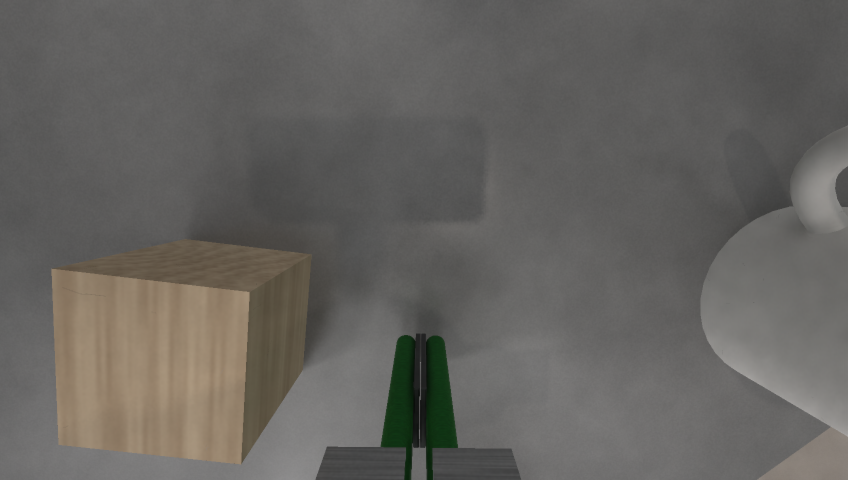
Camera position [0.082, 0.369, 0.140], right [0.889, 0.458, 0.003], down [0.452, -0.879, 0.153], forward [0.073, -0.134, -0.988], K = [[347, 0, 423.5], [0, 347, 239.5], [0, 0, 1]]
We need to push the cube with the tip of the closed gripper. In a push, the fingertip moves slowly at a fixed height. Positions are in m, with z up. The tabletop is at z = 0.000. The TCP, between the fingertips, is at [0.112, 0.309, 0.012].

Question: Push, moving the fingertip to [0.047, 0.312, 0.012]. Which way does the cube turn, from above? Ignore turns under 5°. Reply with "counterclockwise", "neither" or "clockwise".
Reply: counterclockwise
